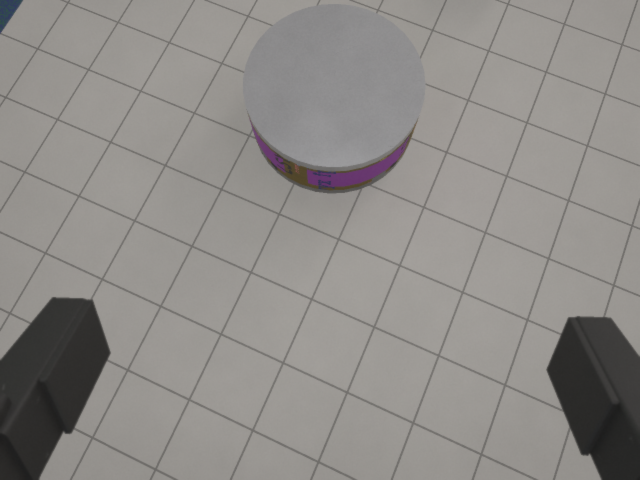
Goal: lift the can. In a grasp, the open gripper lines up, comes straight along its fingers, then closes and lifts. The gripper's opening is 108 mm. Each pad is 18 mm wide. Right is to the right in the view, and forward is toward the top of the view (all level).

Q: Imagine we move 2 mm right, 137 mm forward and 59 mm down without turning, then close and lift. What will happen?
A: The fingers miss it, and close on air.
